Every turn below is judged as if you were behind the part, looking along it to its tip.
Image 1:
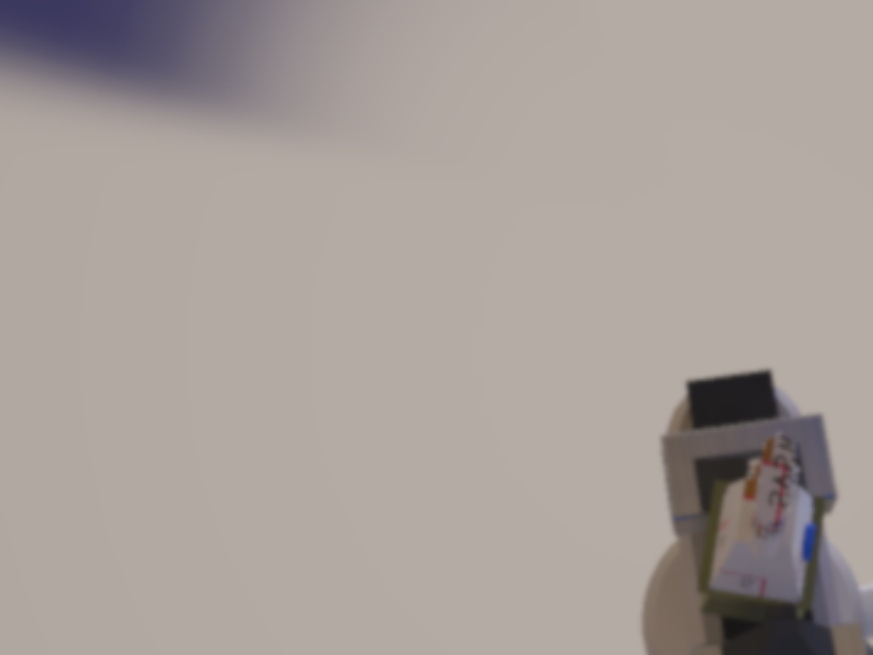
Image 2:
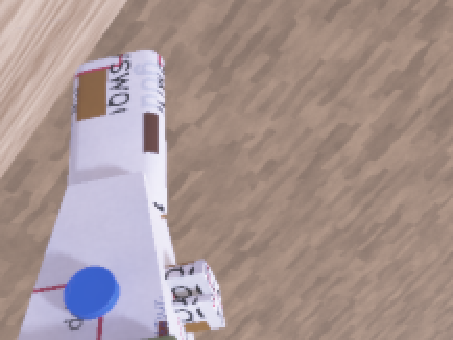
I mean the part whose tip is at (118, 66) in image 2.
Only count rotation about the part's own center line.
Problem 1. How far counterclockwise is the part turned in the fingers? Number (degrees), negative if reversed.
17
